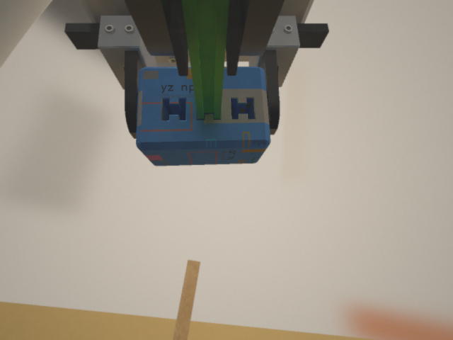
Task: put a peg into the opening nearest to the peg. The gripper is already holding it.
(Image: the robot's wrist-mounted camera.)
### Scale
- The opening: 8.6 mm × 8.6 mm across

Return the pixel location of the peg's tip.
(208, 108)
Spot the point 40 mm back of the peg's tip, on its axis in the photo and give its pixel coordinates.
(206, 21)
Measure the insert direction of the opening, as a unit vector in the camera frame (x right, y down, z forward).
[-0.06, 0.22, 0.97]
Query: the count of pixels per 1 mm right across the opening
2.7
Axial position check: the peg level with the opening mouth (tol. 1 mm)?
Yes
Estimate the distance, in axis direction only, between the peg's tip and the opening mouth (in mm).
0 mm
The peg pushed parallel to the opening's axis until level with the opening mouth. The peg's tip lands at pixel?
(208, 108)
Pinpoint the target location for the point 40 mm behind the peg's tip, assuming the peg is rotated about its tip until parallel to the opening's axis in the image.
(206, 21)
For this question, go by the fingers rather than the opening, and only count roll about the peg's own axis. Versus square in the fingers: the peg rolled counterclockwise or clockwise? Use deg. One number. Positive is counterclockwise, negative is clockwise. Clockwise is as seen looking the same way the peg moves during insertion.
0
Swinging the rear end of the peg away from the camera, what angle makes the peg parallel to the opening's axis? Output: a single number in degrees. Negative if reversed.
0
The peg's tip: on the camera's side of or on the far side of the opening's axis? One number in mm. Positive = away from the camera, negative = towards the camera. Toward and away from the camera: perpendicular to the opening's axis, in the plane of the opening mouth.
0
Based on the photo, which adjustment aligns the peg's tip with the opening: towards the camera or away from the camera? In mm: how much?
0 mm
